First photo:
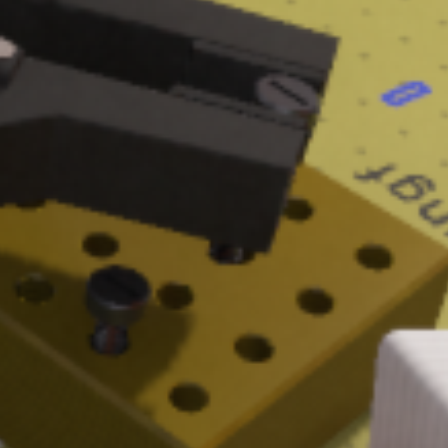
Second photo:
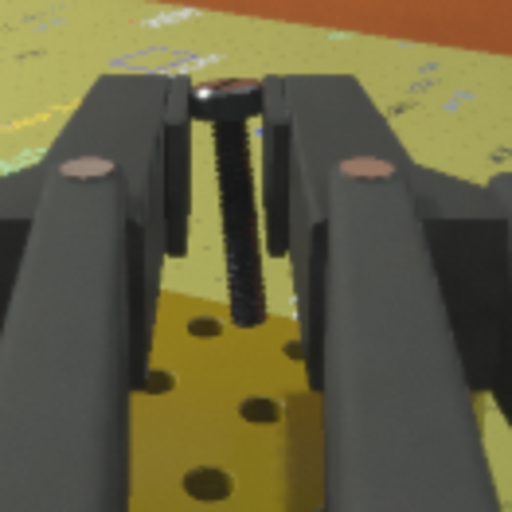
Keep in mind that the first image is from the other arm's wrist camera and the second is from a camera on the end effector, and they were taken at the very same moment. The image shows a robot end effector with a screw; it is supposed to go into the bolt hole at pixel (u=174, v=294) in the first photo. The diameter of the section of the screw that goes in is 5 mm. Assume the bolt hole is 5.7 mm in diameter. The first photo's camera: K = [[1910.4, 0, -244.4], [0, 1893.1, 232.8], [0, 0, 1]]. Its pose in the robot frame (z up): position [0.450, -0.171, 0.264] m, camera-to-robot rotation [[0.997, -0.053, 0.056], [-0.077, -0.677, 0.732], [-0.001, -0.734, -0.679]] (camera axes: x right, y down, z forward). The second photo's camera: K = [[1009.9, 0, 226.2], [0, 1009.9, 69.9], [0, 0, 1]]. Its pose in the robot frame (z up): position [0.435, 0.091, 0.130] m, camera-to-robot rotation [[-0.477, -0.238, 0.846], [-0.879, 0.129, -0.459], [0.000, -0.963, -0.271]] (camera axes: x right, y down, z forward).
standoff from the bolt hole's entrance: 9 mm

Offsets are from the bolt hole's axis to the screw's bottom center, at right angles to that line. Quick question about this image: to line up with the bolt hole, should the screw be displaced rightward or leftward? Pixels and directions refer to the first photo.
It should be displaced leftward.

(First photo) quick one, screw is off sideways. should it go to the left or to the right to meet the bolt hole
to the left
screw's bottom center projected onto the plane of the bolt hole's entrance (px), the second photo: [249, 383]
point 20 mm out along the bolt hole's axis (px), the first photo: [194, 199]
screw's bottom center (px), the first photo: [222, 255]
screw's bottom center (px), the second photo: [249, 320]
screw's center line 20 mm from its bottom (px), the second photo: [234, 170]

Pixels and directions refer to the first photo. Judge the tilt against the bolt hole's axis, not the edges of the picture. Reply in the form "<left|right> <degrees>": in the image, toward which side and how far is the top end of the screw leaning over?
right 7

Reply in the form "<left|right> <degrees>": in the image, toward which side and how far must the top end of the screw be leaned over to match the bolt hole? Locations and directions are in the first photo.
left 7
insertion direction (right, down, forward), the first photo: [0.00, 0.73, 0.68]
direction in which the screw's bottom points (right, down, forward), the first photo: [-0.14, 0.75, 0.64]
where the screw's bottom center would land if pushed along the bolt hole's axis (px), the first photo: [212, 298]

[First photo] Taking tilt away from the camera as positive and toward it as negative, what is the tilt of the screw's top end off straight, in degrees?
+5°

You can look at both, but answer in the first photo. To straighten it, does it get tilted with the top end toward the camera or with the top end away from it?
Top toward
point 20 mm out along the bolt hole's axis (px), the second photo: [264, 264]
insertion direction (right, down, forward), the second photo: [0.00, 0.96, 0.27]
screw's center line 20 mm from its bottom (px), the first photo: [263, 153]
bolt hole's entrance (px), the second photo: [262, 409]

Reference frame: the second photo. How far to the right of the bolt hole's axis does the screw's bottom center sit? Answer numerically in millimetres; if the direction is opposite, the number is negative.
-2

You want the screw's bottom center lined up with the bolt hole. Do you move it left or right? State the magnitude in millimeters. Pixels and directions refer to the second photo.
2 mm right
